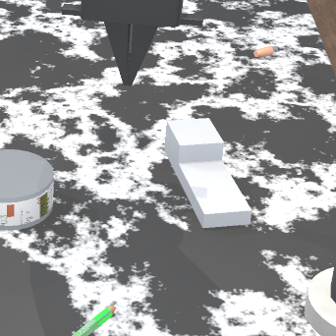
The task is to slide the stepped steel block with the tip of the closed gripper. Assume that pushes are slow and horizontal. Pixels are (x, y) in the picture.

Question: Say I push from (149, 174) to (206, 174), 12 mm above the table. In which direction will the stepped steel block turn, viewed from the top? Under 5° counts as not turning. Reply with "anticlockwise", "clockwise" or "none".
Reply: anticlockwise
